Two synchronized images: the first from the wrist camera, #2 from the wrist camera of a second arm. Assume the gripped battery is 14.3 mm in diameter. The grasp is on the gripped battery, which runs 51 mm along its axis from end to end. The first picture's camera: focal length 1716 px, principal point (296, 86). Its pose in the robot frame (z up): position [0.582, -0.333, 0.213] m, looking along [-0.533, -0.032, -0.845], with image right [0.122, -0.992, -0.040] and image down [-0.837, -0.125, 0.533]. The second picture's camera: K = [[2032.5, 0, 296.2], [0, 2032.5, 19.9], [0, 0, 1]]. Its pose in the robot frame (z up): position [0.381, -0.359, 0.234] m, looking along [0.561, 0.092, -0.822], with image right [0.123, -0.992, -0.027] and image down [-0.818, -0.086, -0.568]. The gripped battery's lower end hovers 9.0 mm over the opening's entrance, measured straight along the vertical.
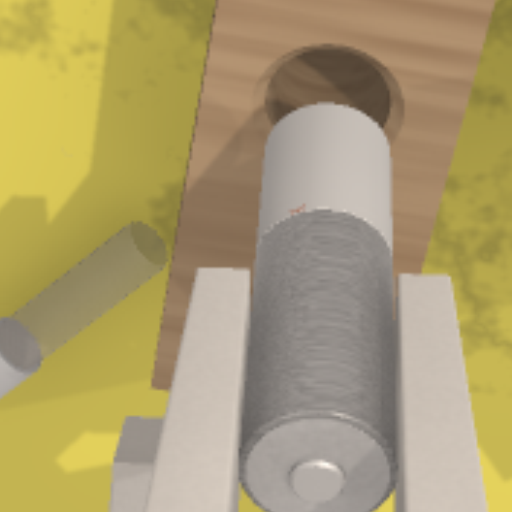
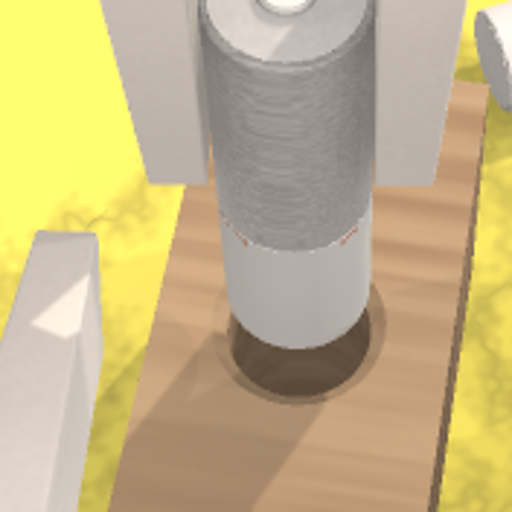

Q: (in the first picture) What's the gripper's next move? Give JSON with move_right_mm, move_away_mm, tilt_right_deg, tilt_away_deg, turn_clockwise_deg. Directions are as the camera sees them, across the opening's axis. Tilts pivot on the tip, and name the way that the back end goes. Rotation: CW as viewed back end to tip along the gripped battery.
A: {"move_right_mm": -0.2, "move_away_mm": -0.2, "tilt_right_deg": 0, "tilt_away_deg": 0, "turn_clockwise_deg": 0}
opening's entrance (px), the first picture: (327, 109)
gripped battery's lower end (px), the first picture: (327, 154)
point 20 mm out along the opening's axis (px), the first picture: (323, 210)
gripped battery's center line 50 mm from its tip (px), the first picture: (317, 473)
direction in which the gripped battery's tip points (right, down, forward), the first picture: [0.03, -0.53, 0.85]
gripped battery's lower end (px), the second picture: (298, 285)
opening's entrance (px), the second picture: (298, 324)
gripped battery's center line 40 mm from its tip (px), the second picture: (289, 63)
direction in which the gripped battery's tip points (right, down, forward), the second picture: [0.02, 0.57, 0.82]
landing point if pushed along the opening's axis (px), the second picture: (300, 325)
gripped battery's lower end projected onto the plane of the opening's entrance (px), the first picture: (329, 111)
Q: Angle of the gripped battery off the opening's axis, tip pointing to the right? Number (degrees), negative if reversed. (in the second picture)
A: 0
